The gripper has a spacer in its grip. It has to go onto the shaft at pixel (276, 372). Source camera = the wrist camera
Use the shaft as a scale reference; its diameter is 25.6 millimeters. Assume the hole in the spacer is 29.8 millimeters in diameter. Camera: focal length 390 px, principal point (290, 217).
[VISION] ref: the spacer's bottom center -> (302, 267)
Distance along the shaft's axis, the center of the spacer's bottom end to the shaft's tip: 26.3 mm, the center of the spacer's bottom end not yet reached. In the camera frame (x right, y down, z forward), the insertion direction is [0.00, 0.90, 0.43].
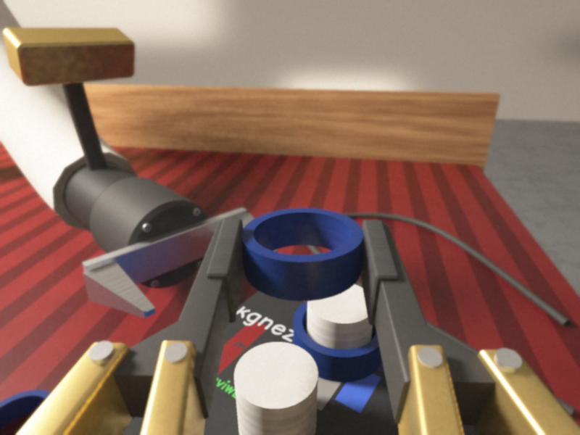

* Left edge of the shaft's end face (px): (234, 372)
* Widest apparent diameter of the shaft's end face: 84 px
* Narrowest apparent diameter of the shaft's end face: 66 px
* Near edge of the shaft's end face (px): (274, 408)
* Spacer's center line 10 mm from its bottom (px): (302, 239)
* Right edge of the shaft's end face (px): (317, 371)
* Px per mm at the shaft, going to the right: 3.3
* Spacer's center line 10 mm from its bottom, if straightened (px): (302, 239)
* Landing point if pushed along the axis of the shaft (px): (301, 330)
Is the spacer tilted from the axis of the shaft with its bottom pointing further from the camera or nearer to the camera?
Nearer
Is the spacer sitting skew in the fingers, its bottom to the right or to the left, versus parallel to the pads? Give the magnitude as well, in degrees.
Right, 1°
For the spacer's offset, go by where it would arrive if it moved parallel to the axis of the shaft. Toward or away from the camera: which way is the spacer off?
Away from the camera
